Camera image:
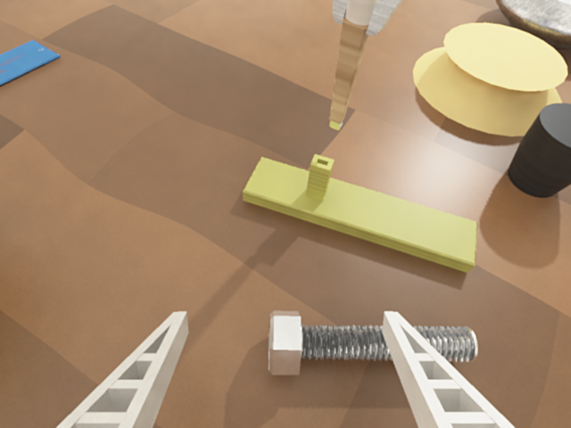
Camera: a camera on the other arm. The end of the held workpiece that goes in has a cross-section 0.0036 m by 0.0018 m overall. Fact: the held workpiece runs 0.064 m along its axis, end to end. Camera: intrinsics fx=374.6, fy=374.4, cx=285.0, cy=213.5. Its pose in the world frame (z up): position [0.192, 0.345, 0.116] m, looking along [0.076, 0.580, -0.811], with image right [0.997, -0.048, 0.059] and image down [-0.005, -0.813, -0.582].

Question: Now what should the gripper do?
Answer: Tilt the held workpiece's top 8° further from the camera, pivoting on its lower end. Roll it 8° anticlockwise, as seen from its top. Shift the held workpiece 1.8 mm to the left and 8.5 mm nearer to the camera. Then guide it straight in.

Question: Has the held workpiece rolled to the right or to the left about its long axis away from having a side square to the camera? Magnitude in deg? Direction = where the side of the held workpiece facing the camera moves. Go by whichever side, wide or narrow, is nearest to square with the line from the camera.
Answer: Can't tell exactly from this view: probably between 19° left and 12° right. I'd look again from closer, or from another side.

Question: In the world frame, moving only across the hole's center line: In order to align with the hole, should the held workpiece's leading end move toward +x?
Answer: no

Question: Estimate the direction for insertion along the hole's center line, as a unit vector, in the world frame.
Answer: [0.00, 0.00, -1.00]

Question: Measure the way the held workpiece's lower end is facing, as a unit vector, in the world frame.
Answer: [0.04, 0.14, -0.99]

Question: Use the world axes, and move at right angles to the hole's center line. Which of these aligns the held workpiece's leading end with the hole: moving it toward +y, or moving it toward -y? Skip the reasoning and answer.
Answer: -y
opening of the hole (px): (322,162)
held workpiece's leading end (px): (335,127)
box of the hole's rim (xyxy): [316, 158, 328, 165]
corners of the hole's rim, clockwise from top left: (318,158), (328,161), (327,165), (316,162)
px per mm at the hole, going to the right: 3.0
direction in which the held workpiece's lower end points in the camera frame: [-0.02, 0.46, 0.89]
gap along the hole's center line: 8.5 mm
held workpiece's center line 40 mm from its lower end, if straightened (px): (362,2)
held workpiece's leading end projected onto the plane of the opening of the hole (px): (331,145)
